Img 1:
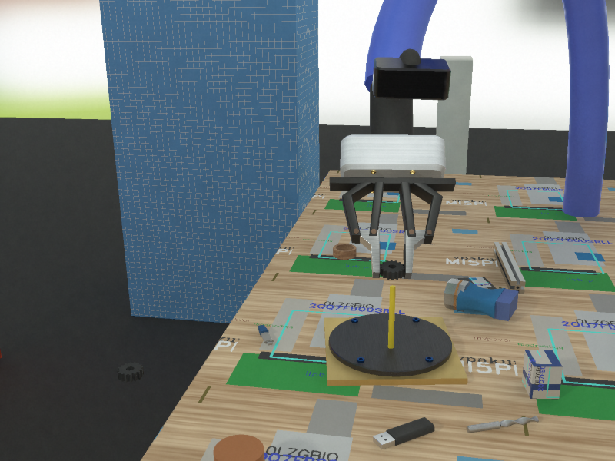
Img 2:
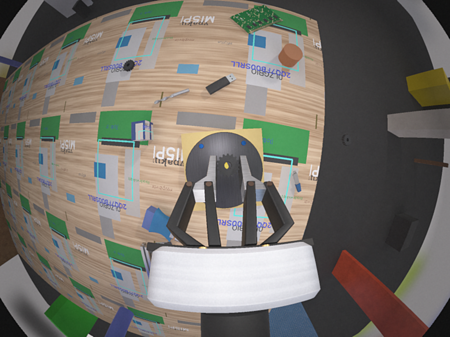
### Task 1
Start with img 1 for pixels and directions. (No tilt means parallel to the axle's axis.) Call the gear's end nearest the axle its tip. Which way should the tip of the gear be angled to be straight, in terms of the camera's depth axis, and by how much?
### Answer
Toward the camera, 8.0°
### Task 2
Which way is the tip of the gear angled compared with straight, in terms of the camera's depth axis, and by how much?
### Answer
Away from the camera, 8.0°
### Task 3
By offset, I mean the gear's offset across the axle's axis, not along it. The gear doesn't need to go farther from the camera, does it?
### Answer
Yes, it does.
